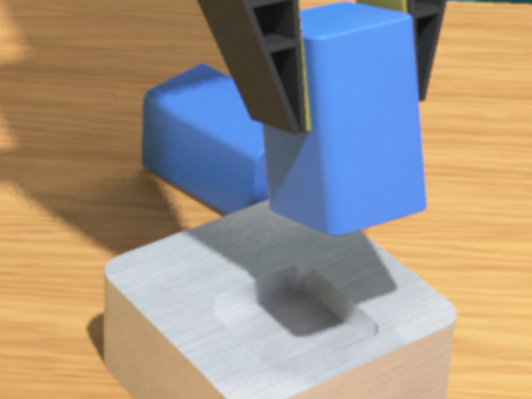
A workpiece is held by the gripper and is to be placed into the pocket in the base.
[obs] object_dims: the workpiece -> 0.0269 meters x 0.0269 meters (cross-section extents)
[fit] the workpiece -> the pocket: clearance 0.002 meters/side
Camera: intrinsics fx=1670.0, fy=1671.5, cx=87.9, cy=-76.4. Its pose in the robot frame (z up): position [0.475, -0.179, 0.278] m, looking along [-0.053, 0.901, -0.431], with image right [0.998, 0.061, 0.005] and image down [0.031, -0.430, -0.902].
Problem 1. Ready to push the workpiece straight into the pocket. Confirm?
No. Tilt the workpiece's top 9° right and 16° toward the camera, pivoting on its tip. Turn it 3° counterclockwise, as seen from its top. Shift the workpiece 10.4 mm left and 2.5 mm toward the camera. Then slide it straight in.

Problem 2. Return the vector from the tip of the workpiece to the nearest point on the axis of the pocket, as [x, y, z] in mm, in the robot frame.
[-10.6, -1.3, 0.0]

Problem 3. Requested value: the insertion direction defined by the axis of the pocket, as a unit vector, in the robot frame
[0.00, 0.00, -1.00]

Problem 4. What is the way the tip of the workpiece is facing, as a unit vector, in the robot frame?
[0.13, -0.29, -0.95]
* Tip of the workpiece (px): [347, 209]
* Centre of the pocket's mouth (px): [292, 316]
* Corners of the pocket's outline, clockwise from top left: [200, 302], [304, 260], [387, 331], [280, 378]
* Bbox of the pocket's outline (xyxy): [200, 260, 387, 378]
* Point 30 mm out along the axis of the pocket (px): [300, 209]
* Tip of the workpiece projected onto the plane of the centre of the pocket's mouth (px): [338, 314]
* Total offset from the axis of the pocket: 10.7 mm
